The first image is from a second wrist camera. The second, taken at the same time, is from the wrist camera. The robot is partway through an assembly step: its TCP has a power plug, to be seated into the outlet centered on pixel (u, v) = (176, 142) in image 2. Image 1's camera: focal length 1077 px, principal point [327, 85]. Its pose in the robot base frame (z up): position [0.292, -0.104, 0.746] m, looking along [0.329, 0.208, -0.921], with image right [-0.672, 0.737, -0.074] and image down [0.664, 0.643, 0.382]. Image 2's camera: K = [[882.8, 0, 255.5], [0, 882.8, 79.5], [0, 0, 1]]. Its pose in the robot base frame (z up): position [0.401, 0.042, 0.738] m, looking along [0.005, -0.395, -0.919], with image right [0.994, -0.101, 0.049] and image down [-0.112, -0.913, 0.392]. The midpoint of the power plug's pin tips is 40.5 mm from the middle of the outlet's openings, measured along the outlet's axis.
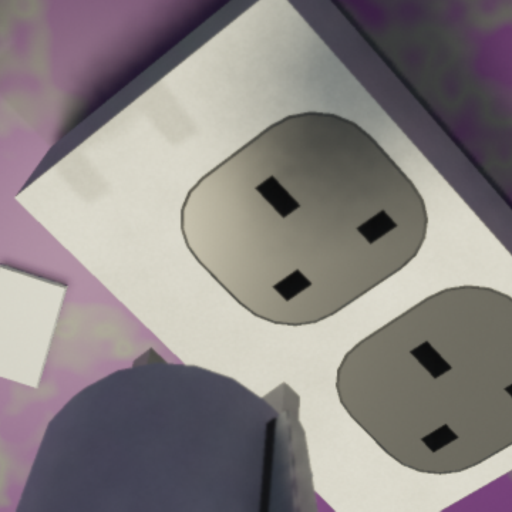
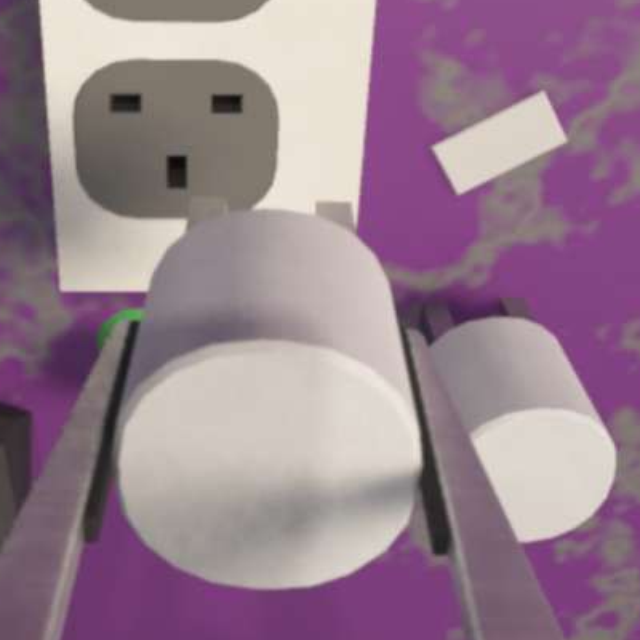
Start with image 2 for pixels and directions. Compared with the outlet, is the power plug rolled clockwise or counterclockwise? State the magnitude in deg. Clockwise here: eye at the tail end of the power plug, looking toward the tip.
Counterclockwise, 0.2 degrees
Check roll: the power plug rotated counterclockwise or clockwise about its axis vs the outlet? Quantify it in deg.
Counterclockwise, 0.2 degrees
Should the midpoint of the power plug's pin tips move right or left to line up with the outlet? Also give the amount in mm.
Left, 18.1 mm
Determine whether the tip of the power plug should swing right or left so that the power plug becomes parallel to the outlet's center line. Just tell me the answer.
Left
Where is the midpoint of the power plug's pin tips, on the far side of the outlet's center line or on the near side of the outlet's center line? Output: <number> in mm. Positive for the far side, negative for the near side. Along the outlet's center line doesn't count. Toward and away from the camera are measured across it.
2.3
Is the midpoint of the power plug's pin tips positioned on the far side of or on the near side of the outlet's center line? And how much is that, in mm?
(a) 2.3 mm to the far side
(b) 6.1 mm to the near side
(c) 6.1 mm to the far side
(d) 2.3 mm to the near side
a
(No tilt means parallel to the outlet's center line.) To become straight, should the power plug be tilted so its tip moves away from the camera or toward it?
It should be tilted so its tip moves toward the camera.
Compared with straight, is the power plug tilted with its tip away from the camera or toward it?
It's tilted with its tip away from the camera.
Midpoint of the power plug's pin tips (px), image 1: [190, 396]
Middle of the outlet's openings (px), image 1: [302, 223]
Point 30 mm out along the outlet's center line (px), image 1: [286, 311]
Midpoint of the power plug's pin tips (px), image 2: [269, 253]
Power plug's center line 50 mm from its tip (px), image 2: [266, 465]
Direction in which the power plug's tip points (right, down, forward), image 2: [0.02, -0.36, 0.93]
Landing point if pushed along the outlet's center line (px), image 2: [257, 149]
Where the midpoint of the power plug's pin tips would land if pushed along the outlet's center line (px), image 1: [229, 265]
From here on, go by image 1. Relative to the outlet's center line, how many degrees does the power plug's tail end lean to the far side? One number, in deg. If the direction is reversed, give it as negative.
-2.3
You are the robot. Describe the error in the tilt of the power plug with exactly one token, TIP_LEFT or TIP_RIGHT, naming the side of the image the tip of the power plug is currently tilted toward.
TIP_LEFT
